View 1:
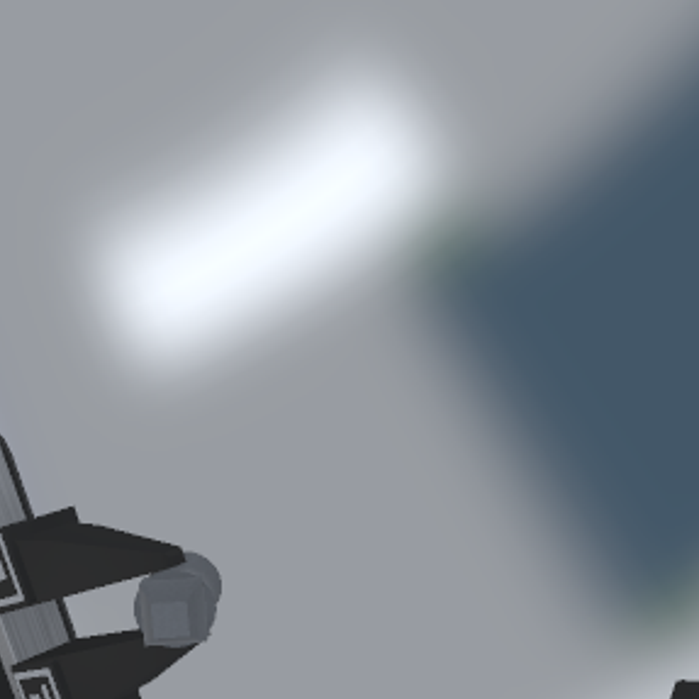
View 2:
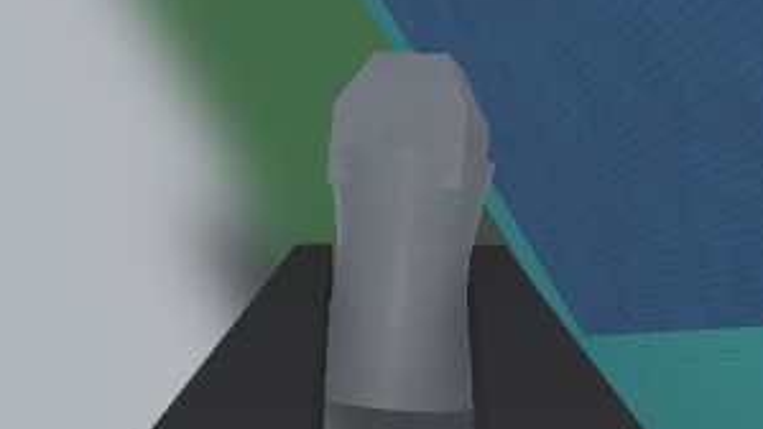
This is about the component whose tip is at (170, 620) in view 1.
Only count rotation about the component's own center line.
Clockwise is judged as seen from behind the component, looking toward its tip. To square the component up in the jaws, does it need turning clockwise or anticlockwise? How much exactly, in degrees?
14 degrees clockwise
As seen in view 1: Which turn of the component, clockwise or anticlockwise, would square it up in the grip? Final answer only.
anticlockwise
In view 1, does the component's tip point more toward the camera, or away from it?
toward
